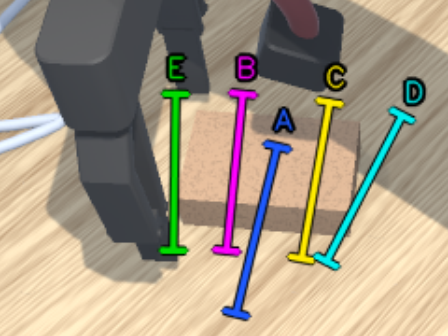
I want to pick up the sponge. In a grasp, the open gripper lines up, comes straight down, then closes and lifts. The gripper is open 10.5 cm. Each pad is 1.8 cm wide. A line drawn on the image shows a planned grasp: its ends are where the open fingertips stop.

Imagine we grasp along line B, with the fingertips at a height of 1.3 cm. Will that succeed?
Yes.
